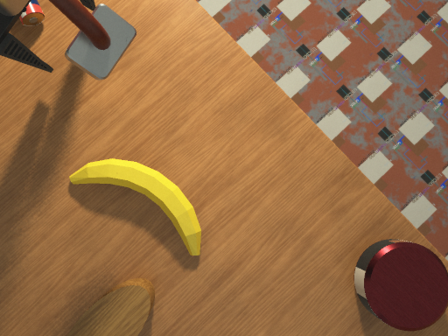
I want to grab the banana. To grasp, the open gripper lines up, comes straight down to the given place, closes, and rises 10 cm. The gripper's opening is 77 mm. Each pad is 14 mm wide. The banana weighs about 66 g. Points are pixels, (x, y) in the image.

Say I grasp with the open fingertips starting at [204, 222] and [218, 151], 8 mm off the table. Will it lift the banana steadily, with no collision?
No
